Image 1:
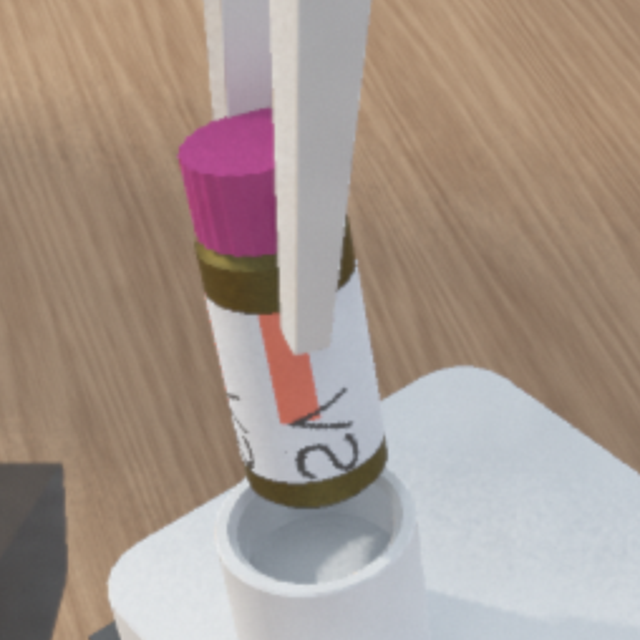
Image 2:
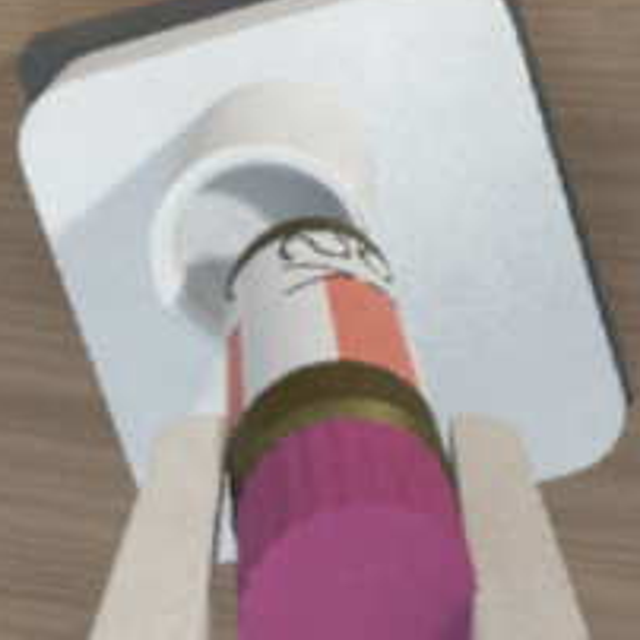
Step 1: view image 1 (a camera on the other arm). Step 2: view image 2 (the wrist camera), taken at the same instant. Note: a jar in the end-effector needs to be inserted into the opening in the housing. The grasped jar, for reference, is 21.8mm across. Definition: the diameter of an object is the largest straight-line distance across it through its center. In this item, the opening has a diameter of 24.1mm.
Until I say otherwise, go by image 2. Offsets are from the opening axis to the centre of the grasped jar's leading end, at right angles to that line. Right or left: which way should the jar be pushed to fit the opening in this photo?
It should be pushed to the left.
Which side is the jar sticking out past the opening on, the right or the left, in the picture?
right
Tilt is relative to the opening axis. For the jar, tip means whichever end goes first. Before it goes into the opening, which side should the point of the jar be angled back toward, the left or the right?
It should be angled back toward the right.
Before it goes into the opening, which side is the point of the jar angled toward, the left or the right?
It's angled toward the left.
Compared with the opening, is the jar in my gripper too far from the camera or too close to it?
It's too far from the camera.
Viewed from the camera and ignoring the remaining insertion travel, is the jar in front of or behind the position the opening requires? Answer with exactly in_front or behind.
behind
